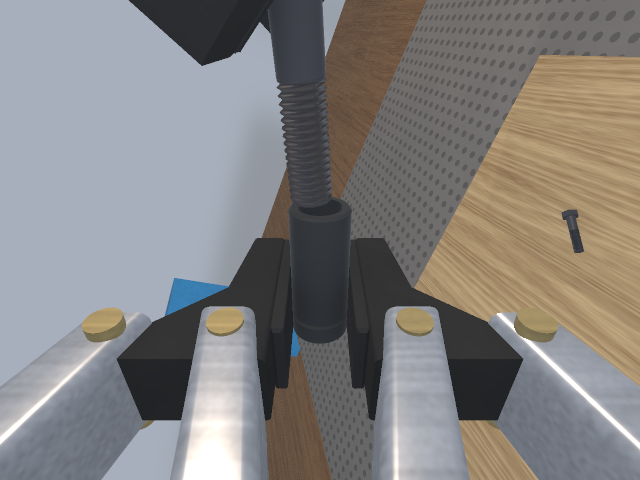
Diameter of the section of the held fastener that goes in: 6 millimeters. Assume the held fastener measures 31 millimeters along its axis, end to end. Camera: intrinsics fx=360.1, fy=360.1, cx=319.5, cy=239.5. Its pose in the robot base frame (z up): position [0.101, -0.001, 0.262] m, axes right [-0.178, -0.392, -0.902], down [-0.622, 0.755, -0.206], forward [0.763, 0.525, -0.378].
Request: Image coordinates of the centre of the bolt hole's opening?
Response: [320, 206]
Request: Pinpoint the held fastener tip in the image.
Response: [311, 198]
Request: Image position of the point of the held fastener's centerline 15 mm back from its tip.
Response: [301, 84]
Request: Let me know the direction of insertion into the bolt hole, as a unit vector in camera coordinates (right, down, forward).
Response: [0.00, 0.88, 0.47]
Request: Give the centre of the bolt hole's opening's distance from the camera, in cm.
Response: 5.5 cm
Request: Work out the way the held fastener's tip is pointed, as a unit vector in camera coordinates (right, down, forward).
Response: [0.06, 0.83, 0.56]
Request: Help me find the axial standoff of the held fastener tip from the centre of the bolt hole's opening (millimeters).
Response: 3
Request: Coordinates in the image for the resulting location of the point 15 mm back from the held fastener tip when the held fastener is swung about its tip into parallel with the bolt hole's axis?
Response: [310, 82]
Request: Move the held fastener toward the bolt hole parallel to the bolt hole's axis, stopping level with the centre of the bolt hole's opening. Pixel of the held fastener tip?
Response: [311, 215]
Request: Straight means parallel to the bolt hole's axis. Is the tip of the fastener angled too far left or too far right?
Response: Too far right
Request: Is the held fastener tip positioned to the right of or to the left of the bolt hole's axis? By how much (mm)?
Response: 1 mm left
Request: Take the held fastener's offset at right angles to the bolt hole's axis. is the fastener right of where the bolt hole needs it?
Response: no
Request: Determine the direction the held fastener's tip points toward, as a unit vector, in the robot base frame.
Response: [-0.10, 0.89, -0.44]
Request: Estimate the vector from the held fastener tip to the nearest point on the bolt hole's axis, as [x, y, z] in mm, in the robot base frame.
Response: [3.1, -0.1, -1.9]
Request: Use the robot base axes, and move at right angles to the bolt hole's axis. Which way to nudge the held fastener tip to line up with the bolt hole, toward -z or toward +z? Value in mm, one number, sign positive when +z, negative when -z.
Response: -2
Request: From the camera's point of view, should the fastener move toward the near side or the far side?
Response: Toward the far side.
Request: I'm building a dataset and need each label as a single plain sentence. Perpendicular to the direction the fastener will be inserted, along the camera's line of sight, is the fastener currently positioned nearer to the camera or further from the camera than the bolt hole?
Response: It is positioned nearer to the camera.
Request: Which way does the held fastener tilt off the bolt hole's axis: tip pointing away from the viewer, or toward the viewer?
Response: Away
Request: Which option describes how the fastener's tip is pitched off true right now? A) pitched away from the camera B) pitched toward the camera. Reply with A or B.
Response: A
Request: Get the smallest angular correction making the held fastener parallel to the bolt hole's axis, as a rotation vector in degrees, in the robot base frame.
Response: [5, 3, 5]
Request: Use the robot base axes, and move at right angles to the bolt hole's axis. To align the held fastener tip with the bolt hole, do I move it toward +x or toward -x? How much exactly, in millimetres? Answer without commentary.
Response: 3 mm +x
